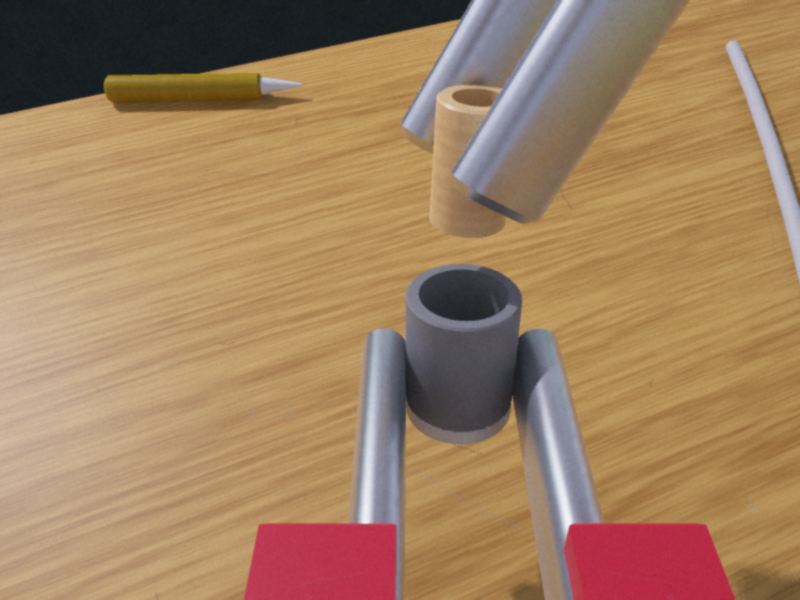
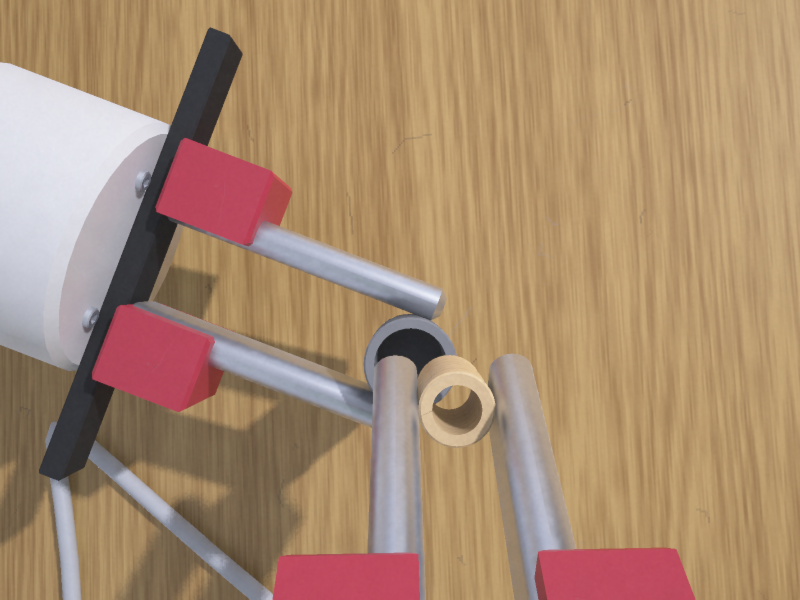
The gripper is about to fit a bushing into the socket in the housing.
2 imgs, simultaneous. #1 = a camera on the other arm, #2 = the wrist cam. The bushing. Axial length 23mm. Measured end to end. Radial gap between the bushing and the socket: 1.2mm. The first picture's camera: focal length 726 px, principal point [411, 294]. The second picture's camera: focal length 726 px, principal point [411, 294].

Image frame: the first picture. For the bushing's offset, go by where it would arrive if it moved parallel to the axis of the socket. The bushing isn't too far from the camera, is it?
Yes, it is.
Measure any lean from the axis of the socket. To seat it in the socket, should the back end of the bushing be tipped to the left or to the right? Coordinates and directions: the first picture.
left
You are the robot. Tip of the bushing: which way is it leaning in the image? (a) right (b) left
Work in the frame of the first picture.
b
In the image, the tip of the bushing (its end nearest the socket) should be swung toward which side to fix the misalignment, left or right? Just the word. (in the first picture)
right
